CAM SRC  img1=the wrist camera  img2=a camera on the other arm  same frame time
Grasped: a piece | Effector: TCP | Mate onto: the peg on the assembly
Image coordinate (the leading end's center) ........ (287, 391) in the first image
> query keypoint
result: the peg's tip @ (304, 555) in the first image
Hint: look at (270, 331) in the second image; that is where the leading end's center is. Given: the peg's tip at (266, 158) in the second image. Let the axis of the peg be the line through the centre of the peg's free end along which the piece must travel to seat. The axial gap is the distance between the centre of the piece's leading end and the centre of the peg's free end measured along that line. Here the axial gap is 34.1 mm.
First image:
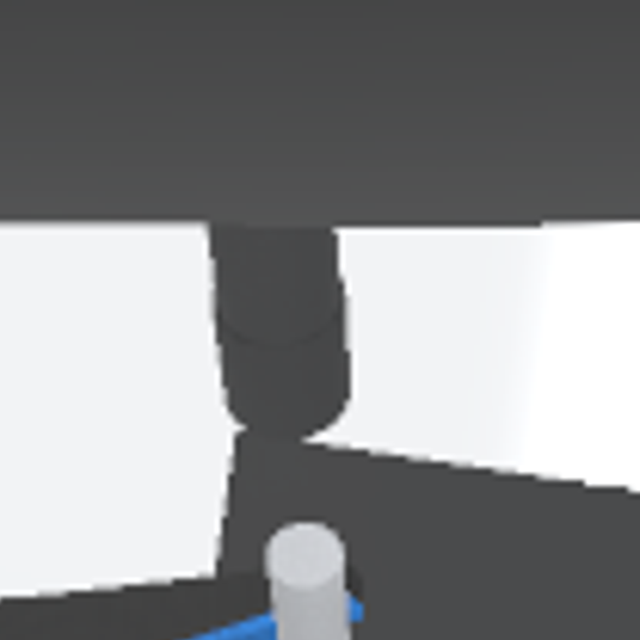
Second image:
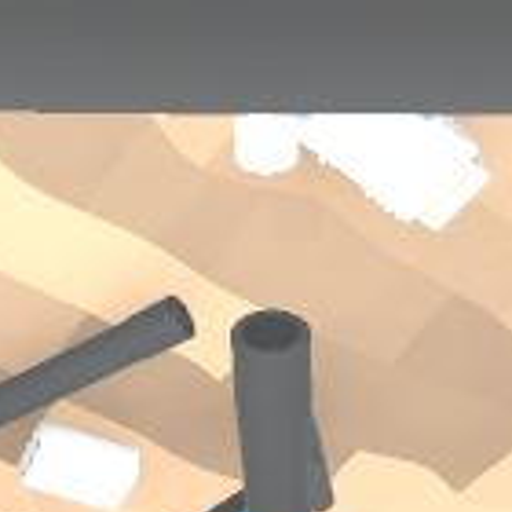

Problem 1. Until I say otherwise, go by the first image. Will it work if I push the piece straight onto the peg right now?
Yes. It's lined up and straight, so slide it straight on.
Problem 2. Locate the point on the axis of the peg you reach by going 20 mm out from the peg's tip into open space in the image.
(295, 464)
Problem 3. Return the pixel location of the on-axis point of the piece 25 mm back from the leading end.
(272, 238)
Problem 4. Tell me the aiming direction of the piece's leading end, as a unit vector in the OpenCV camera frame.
[-0.01, 0.75, 0.66]
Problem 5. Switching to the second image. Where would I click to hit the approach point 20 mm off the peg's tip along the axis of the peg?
(269, 264)
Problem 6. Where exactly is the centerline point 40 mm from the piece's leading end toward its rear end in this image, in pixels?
(276, 490)
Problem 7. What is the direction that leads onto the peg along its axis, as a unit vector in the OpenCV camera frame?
[0.02, -0.94, -0.34]
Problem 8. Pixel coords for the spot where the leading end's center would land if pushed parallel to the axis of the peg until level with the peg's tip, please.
(266, 158)
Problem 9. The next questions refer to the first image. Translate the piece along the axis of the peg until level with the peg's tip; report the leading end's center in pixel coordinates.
(304, 555)
